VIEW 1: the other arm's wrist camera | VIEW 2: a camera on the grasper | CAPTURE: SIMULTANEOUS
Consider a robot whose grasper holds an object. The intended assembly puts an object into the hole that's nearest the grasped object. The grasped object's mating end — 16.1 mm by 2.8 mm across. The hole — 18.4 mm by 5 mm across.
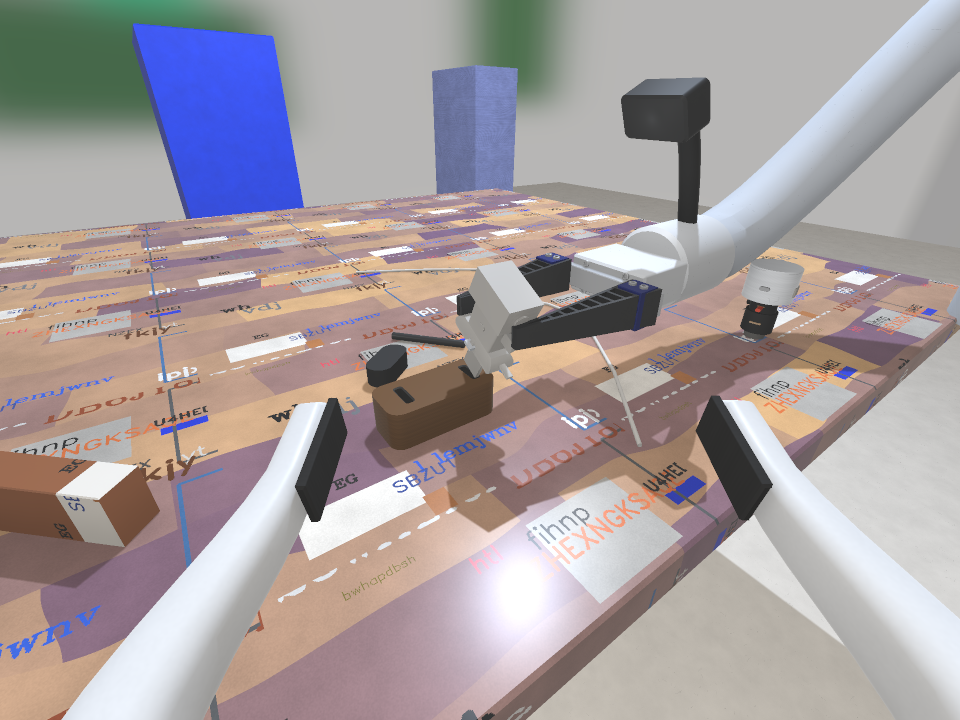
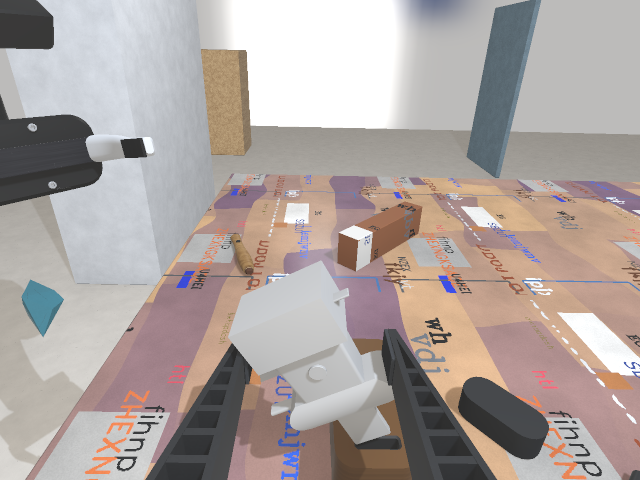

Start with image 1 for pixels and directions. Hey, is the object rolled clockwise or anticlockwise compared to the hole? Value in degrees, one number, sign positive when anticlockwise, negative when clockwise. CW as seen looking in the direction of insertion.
-2
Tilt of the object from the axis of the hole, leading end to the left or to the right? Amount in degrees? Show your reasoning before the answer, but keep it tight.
Leading end at (470, 368)
50 mm back along its center line: (493, 320)
If it were straight, that would be at (470, 298)
The difference has a component of 22.3 px to the right
At about 1.67 px/mm, that's 22.3 / 1.67 = 13.4 mm
Its back end leans asin(13.4 / 50) = 16° that way, so its leading end points to the left
Answer: 16° left
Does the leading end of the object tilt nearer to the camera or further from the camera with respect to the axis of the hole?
further
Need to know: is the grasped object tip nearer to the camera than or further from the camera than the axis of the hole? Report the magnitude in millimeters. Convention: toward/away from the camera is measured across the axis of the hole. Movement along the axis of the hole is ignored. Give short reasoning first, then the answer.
Image 1: leading end at (470, 368), hole at (468, 371)
Image 2: leading end at (372, 436), hole at (377, 442)
Let g be the gap along the axis, d the offset away from image 1's camera, and s the offset to the right in image 1
s ≈ 1.4 mm
In image 1 it looks 2.3 mm out along the axis: 0.86 g + 0.51 d = 2.3
In image 2 it looks -2.3 mm across the axis (right is positive): 0.95 d - 0.32 s = -2.3
Solving: g = 3.8 mm, d = -1.9 mm
Answer: 1.9 mm nearer
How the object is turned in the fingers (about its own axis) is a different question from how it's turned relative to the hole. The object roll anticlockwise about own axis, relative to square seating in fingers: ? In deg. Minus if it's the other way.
-2
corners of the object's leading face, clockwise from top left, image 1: (463, 359), (467, 358), (477, 376), (474, 377)
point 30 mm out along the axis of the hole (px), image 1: (468, 331)
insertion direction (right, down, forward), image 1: [-0.01, 0.88, 0.48]
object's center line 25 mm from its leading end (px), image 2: (347, 398)
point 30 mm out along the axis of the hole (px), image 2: (384, 391)
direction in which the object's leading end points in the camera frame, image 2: [0.46, 0.79, 0.39]
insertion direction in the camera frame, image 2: [-0.02, 0.90, 0.44]
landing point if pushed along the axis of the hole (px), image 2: (372, 442)
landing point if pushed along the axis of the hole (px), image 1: (470, 373)
